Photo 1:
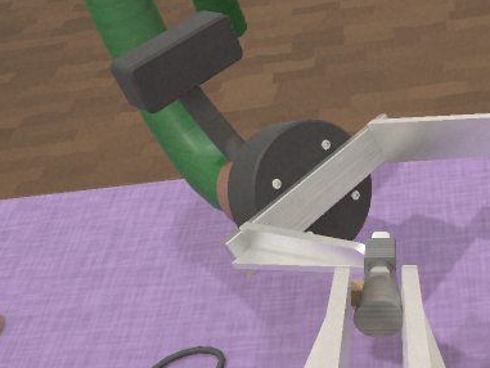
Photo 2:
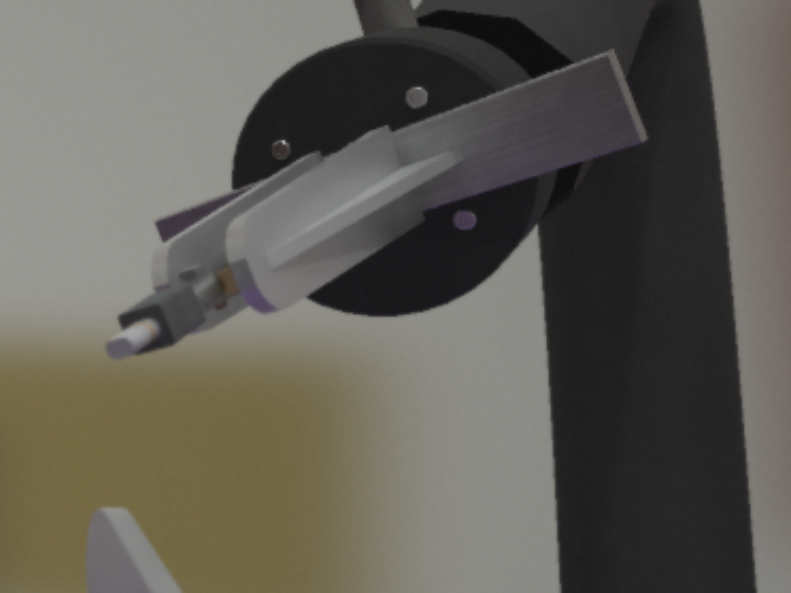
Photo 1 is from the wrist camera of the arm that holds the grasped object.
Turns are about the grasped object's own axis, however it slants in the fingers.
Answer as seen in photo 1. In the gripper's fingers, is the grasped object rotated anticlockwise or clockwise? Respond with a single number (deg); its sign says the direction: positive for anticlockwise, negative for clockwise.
0
